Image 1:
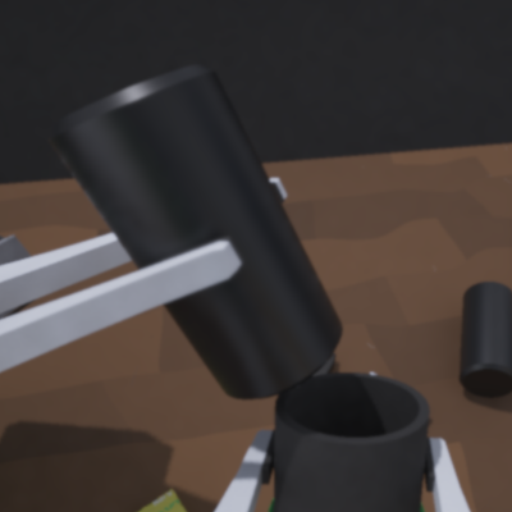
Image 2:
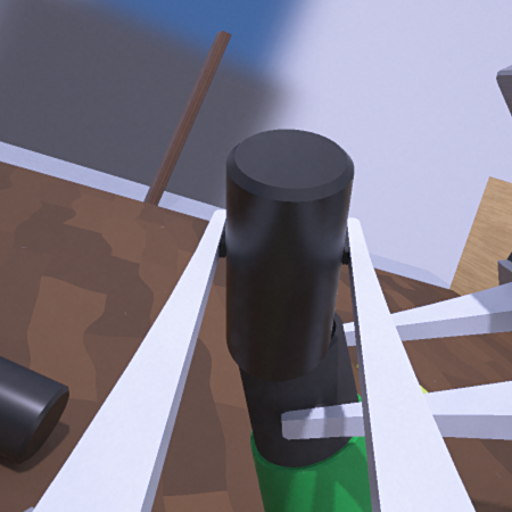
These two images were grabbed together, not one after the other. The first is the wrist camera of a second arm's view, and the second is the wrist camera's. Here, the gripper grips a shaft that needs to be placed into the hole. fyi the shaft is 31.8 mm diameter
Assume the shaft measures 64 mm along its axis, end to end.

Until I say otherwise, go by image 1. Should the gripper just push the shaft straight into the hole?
No. Swing the shaft's back end 26° to the right and 13° away from the viewer, pivoting on its leading end. Shift the shaft 16.7 mm to the right and 3.3 mm toward the viewer. Then guide it straight in.
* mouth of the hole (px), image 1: (353, 402)
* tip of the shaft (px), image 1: (285, 358)
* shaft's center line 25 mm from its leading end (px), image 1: (234, 271)
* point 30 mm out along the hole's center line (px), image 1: (359, 283)
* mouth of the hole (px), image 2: (290, 335)
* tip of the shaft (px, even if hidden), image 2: (278, 333)
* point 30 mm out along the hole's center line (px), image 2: (272, 250)
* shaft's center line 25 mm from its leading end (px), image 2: (283, 272)
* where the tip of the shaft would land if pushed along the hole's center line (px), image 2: (285, 365)
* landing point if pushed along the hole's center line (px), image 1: (285, 396)
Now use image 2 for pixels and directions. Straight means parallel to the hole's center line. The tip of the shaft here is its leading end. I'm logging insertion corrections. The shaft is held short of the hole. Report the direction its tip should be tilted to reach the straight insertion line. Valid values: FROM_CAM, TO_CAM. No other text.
TO_CAM
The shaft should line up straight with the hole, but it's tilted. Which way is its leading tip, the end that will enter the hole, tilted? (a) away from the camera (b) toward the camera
a
